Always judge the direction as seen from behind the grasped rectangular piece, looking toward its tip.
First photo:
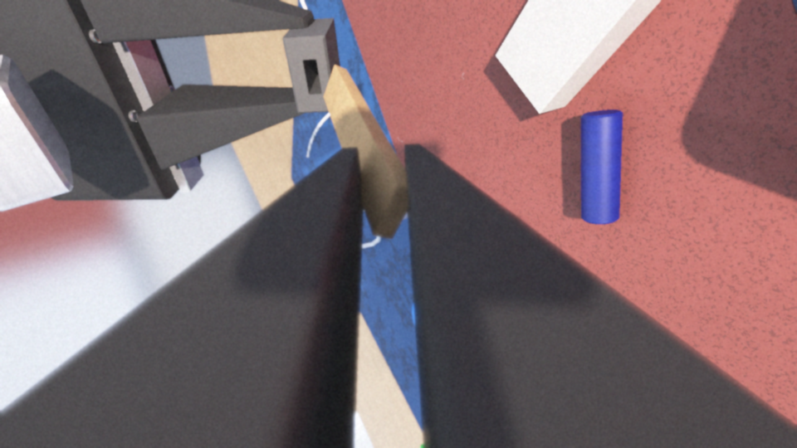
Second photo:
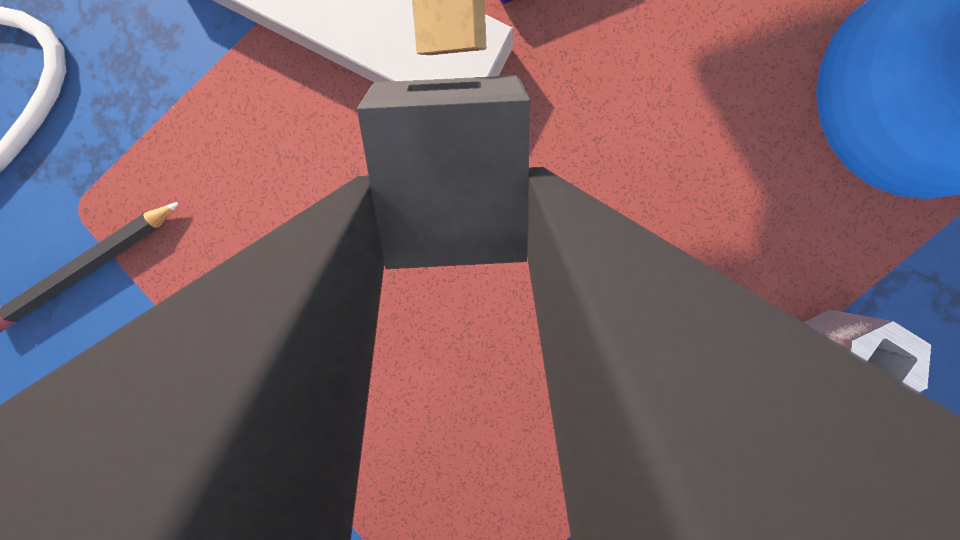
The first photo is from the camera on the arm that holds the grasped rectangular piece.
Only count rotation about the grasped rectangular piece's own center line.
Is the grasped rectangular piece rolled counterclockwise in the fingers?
No
